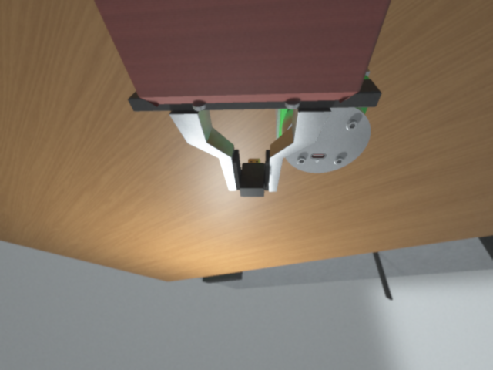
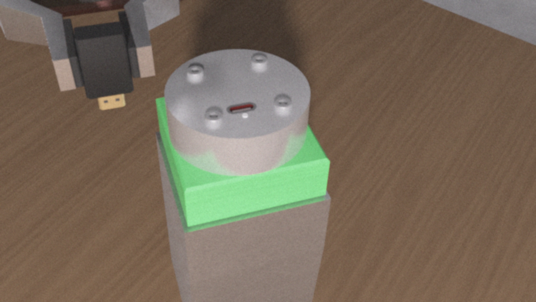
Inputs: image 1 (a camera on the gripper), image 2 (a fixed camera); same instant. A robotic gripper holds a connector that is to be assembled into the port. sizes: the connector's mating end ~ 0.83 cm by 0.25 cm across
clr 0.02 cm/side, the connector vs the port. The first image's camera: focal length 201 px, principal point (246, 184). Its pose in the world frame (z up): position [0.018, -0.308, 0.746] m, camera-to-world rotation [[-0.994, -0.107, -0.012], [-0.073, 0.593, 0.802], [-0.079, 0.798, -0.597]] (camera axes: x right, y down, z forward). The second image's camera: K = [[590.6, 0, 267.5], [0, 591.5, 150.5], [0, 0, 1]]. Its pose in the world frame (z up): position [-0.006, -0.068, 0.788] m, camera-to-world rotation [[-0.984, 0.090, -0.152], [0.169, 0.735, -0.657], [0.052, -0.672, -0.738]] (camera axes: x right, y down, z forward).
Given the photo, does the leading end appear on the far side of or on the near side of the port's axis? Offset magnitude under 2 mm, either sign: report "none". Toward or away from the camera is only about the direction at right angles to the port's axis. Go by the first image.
Near side
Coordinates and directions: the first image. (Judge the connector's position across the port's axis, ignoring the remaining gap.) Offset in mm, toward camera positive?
9.1 mm
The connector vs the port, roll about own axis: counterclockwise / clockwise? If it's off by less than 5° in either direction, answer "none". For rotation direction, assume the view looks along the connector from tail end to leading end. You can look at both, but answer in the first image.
none
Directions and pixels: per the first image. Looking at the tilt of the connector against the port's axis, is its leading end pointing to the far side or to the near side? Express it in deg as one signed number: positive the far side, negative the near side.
0
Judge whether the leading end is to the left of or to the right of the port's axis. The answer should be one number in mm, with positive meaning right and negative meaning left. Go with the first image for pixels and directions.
-41.6
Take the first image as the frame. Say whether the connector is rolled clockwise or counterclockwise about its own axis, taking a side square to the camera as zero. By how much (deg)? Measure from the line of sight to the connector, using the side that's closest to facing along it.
5° counterclockwise
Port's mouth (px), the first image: (318, 156)
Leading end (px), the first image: (254, 159)
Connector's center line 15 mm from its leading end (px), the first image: (253, 176)
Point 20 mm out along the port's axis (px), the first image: (323, 177)
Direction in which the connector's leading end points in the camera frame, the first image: [0.08, -0.75, 0.66]
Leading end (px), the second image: (112, 106)
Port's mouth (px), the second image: (241, 108)
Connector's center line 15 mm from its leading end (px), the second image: (105, 68)
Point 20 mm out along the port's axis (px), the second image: (241, 59)
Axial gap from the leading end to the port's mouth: 7.8 mm
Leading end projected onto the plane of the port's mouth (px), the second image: (116, 124)
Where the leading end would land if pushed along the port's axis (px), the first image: (255, 152)
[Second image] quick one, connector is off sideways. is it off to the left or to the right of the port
to the left
